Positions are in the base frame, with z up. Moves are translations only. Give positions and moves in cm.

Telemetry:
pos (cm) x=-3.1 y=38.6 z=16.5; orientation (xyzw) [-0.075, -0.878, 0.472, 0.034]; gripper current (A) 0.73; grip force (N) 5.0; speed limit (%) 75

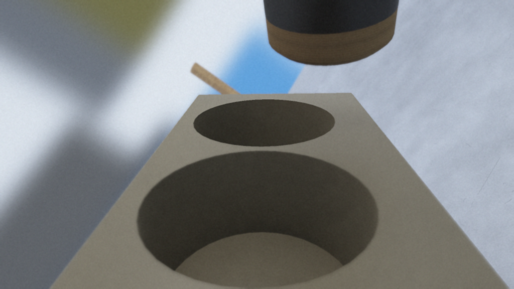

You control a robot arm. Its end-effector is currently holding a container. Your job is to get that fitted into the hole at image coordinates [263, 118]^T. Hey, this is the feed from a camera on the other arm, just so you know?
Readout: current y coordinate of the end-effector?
38.6
